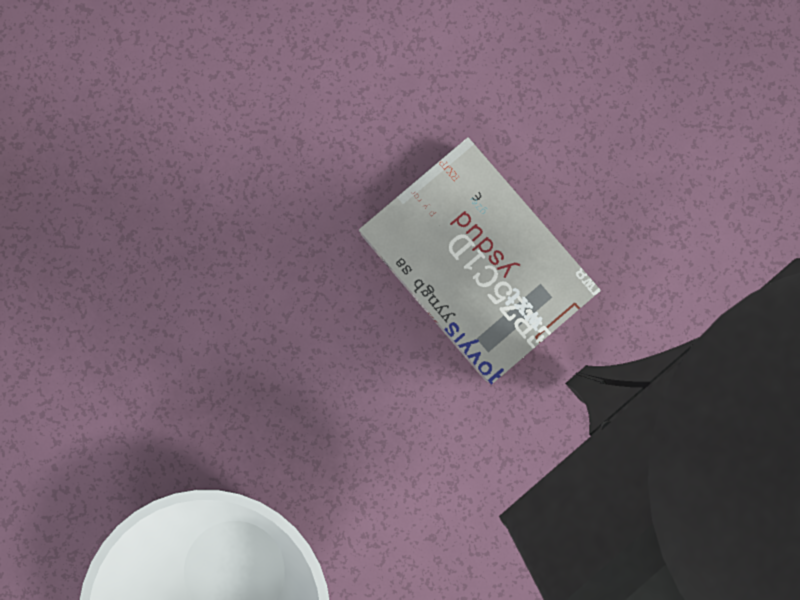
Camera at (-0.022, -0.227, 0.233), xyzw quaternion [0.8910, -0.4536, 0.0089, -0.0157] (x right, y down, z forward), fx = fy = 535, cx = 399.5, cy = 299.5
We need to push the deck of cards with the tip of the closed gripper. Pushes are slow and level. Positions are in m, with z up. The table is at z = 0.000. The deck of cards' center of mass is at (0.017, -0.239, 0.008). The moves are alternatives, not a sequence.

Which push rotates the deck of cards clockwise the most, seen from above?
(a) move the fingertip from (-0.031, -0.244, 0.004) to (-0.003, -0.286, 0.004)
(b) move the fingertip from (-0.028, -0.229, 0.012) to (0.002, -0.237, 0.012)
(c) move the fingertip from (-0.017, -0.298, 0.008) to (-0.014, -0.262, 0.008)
(c)

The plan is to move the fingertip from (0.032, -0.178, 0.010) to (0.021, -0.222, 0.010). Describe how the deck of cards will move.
It slides along with almost no turn.

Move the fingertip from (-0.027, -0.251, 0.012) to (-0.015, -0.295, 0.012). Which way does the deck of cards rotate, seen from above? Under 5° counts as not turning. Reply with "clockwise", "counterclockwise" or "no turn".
counterclockwise

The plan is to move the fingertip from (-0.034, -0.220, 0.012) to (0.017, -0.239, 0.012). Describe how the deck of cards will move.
It slides along with almost no turn.

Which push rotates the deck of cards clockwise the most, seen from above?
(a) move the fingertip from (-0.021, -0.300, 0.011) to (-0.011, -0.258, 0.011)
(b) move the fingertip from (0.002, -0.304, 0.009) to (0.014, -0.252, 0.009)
(a)

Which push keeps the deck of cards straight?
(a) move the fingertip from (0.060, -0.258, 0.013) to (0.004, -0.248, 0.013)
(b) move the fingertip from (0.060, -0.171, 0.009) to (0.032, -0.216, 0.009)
(b)

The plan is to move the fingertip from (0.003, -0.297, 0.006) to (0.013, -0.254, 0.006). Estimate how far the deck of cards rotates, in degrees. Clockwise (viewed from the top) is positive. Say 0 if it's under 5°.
0

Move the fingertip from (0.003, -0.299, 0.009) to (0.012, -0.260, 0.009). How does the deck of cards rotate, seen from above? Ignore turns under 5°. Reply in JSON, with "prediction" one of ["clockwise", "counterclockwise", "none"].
{"prediction": "none"}
